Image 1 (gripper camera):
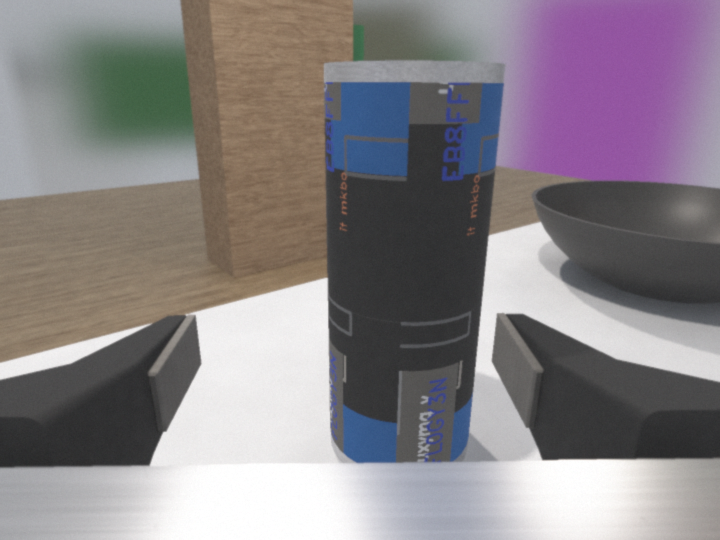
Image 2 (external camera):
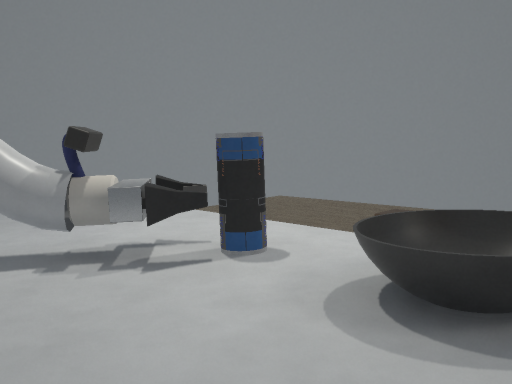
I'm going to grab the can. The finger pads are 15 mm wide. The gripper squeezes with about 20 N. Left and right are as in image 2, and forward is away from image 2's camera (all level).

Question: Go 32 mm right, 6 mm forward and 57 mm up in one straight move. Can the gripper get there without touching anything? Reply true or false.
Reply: false
